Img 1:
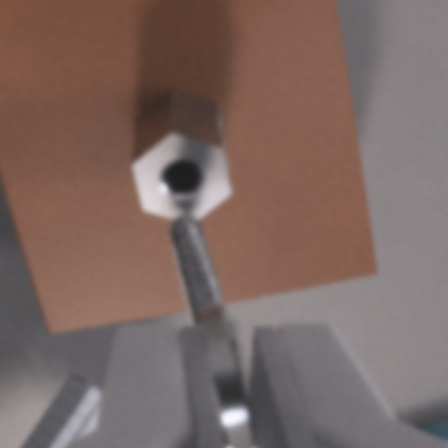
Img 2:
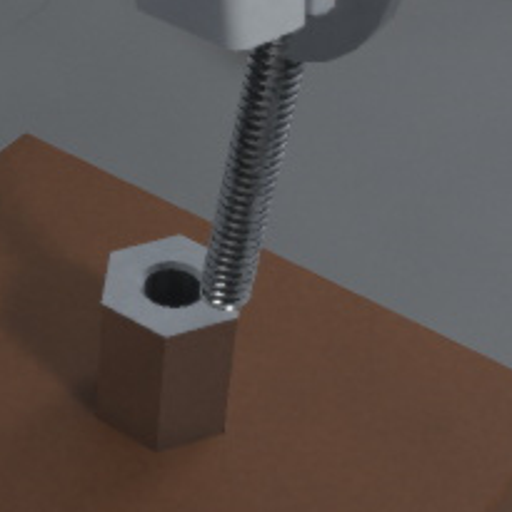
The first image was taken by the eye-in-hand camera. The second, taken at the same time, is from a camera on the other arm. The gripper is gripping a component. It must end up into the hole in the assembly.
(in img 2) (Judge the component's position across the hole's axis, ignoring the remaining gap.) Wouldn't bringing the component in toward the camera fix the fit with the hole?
No
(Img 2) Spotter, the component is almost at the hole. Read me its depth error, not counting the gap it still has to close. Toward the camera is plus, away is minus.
+3.3 mm
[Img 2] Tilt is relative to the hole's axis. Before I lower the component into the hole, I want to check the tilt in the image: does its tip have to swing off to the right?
Yes
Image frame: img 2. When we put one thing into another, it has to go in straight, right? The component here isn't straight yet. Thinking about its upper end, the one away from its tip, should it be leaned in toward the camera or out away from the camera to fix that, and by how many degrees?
In toward the camera, 5 degrees.
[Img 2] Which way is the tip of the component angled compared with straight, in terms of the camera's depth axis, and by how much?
Toward the camera, 5°
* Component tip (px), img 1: (184, 227)
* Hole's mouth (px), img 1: (182, 179)
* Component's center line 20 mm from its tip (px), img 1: (211, 325)
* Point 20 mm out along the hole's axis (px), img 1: (186, 270)
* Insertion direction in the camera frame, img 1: [0.04, -0.37, 0.93]
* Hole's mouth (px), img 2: (172, 284)
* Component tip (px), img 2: (223, 295)
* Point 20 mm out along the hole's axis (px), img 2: (190, 73)
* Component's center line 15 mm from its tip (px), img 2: (260, 130)
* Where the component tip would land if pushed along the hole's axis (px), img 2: (221, 317)
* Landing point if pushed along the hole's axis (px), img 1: (184, 218)
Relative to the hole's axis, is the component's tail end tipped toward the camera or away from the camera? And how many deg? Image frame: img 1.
1° away
